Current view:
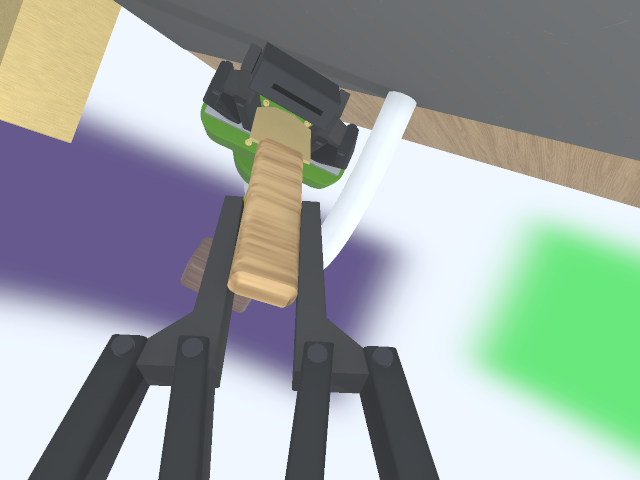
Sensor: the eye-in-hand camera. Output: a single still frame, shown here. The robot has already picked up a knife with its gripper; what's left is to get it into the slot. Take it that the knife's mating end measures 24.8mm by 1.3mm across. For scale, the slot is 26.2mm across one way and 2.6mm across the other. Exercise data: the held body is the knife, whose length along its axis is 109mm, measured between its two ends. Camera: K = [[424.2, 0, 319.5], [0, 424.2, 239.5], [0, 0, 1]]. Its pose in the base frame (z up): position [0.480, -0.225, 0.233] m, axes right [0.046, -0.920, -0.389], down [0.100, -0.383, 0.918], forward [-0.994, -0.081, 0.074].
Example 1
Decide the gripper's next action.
Turn the knife 6 deg clockwise, as seen from its tail end. Move the knife 5.2 mm right and 2.0 mm towards the camera. Then slide it straight in.
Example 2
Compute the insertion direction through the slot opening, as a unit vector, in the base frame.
[-0.82, 0.20, -0.54]
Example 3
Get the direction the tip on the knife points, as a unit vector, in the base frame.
[-0.82, 0.20, -0.54]
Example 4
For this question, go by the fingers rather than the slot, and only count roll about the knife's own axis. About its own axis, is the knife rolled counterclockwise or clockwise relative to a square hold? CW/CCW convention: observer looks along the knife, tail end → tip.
Clockwise
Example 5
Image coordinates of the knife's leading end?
[285, 112]
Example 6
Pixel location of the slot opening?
[297, 99]
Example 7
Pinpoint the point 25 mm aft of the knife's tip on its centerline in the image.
[281, 138]
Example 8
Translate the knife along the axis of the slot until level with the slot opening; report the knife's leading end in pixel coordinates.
[286, 102]
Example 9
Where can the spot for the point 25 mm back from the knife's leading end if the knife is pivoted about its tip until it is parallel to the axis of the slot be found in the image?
[281, 138]
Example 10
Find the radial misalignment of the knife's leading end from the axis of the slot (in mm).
5.6
